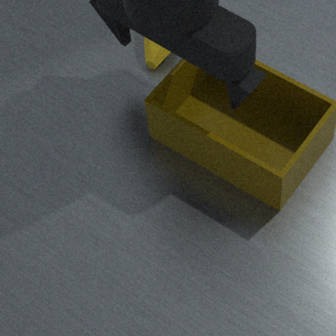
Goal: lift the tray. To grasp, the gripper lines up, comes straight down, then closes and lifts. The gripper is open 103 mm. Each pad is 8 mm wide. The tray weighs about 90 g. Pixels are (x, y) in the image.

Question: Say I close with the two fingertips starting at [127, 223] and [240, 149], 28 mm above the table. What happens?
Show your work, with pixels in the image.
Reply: Way in: clear.
The fingers overlap it by 21 mm from their tips.
Width at the pads: 4 mm
Once gripped, the pads press on it head-on.
Weight: about 90 g
Center of mass: [241, 124], 40 mm horizontally from the middle of where it's gripped
The pads can hold that.
Answer: It's held firmly, and lifts cleanly.
